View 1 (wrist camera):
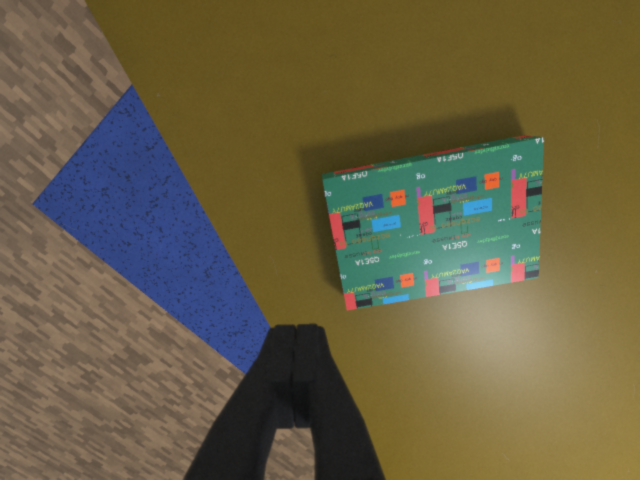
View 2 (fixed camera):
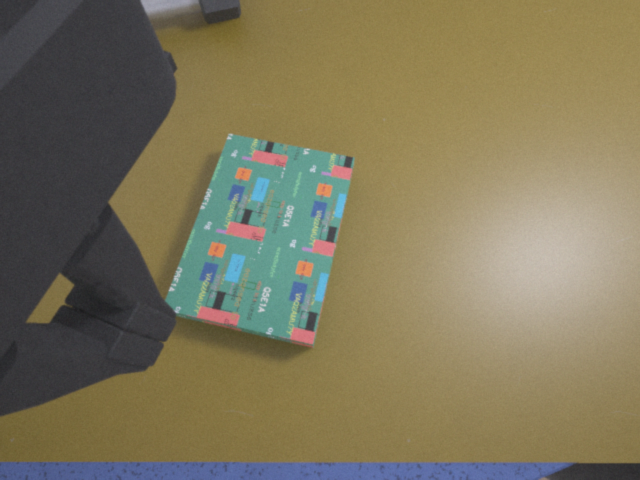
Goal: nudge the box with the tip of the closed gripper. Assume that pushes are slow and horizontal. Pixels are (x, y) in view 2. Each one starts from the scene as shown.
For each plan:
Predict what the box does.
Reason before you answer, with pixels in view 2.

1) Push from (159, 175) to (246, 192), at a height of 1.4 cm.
Center of mass: (268, 233)
Looking along the push, its line passes 2.7 cm left of the center of mass.
Pushing on the left turns it clockwise.
Answer: It slides, and turns clockwise by about 15° (seen from above).

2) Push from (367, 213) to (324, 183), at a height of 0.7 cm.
Center of mass: (268, 233)
Looking along the push, its line passes 6.1 cm right of the center of mass.
Pushing on the right turns it counterclockwise.
Answer: It slides, and turns counterclockwise by about 20° (seen from above).

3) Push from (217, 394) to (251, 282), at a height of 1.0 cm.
Center of mass: (268, 233)
Looking along the push, its line passes 0.1 cm left of the center of mass.
That leaves almost no lever to turn it.
Answer: It slides along with almost no turn.

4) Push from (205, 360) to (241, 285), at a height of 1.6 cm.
Center of mass: (268, 233)
The line of the push goes through the center of mass.
That leaves almost no lever to turn it.
Answer: It slides along with almost no turn.

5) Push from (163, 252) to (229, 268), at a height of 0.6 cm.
Center of mass: (268, 233)
Looking along the push, its line passes 3.2 cm right of the center of mass.
Pushing on the right turns it counterclockwise.
Answer: It slides, and turns counterclockwise by about 15° (seen from above).

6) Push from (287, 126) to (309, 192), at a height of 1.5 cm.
Center of mass: (268, 233)
Looking along the push, its line passes 3.9 cm left of the center of mass.
Pushing on the left turns it clockwise.
Answer: It slides, and turns clockwise by about 20° (seen from above).
